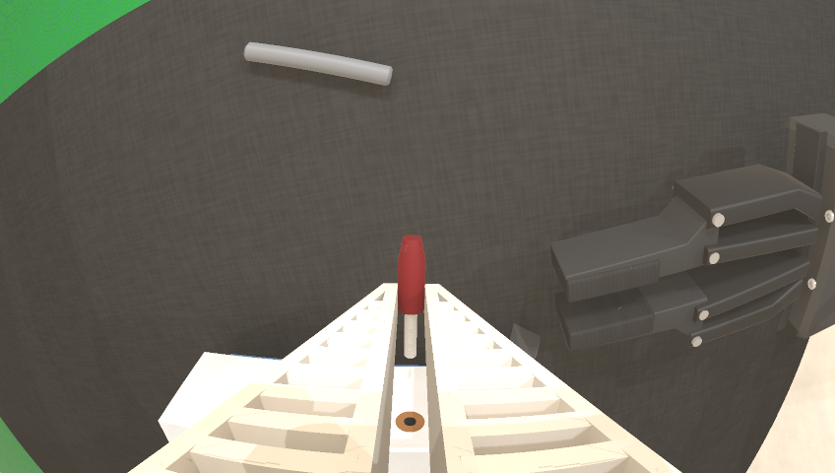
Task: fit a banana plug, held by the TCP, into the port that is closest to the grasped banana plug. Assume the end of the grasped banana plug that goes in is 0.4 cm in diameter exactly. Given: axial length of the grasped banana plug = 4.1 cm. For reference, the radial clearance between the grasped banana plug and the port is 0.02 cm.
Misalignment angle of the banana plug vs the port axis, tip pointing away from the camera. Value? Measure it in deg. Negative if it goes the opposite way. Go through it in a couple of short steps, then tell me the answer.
Tip at [410, 356]
30 mm back along its center line: [411, 272]
If it were straight, that would be at [411, 275]
The difference has a component of 2.6 px away from the camera
At about 1.49 px/mm, that's 2.6 / 1.49 = 1.7 mm
Its back end leans asin(1.7 / 30) = 3° that way, so its tip points toward the camera
Answer: -3
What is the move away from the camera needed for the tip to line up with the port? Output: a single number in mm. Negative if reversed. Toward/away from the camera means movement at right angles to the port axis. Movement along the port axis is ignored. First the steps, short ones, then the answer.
Tip at [410, 356], port at [410, 421]
Gap along the axis ≈ 25.4 mm
Pushed straight in, it lands at [409, 409]
Its miss has a component of 12.0 px away from the camera
Scale that way ≈ 1.95 px/mm
Offset = 12.0 / 1.95 = 6.2 mm
Answer: -6.2
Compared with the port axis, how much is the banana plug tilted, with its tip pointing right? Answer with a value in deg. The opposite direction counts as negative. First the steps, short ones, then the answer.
Tip at [410, 356]
30 mm back along its center line: [411, 272]
If it were straight, that would be at [411, 275]
The difference has a component of 0.2 px right
At about 3.39 px/mm, that's 0.2 / 3.39 = 0.1 mm
Its back end leans asin(0.1 / 30) = 0° that way
Answer: 0
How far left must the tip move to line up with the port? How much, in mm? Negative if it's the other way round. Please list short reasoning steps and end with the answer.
Tip at [410, 356], port at [410, 421]
Gap along the axis ≈ 25.4 mm
Pushed straight in, it lands at [409, 409]
Its miss has a component of 0.7 px left
Scale that way ≈ 2.78 px/mm
Offset = 0.7 / 2.78 = 0.3 mm
Answer: -0.3
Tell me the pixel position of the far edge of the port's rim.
[410, 417]
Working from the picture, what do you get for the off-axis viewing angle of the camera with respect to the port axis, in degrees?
43°
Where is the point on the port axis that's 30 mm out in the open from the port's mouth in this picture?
[410, 356]
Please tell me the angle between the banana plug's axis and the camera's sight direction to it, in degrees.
55°
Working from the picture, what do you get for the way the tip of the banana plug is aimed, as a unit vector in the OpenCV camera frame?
[-0.02, 0.95, 0.30]
